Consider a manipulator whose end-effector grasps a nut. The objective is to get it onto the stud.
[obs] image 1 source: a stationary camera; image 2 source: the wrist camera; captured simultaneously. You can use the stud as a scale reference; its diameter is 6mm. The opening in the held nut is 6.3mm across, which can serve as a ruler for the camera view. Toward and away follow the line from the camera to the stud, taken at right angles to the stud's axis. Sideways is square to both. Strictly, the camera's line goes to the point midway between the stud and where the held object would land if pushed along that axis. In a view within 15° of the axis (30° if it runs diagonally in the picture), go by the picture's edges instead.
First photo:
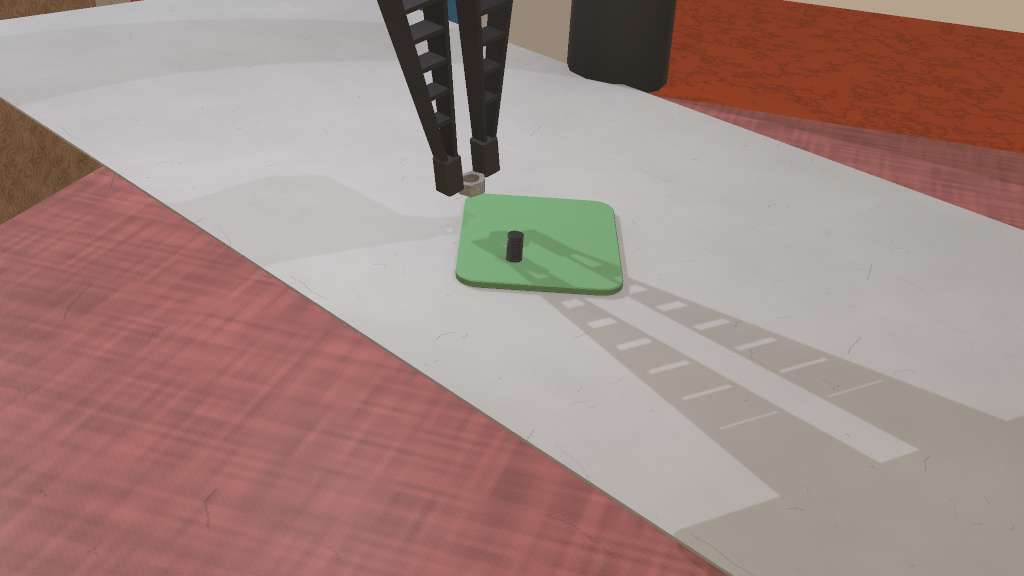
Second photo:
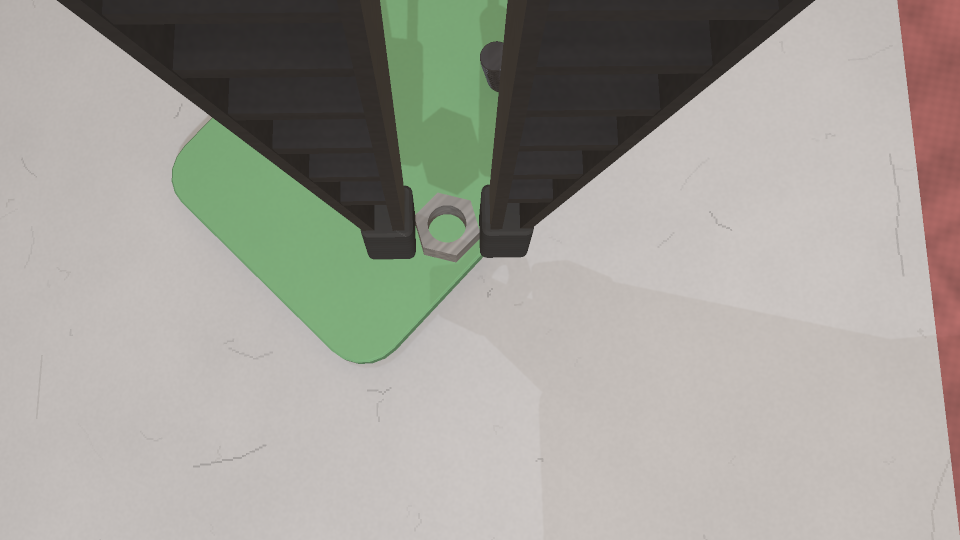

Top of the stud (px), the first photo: (515, 233)
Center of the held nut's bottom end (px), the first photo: (472, 190)
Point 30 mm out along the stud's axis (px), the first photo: (521, 154)
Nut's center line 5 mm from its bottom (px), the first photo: (471, 178)
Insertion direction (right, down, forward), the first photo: [-0.06, 0.89, 0.46]
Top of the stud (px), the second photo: (495, 55)
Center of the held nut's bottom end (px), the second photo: (447, 232)
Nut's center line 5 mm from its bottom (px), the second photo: (447, 223)
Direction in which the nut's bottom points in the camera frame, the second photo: [-0.03, 0.24, 0.97]
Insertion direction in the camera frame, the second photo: [0.15, 0.22, 0.96]
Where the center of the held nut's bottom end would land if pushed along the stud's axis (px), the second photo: (450, 237)
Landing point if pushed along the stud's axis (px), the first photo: (471, 197)

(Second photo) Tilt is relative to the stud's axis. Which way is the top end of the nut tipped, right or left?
It's tipped right.

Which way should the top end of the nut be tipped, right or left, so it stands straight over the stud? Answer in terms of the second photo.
It should be tipped left.

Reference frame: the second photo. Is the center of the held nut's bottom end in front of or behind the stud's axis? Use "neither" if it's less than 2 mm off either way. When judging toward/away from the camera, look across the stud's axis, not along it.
In front

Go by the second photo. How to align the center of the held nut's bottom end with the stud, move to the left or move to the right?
Right

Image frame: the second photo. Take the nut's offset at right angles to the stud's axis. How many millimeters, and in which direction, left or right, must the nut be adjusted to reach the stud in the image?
20.6 mm, right
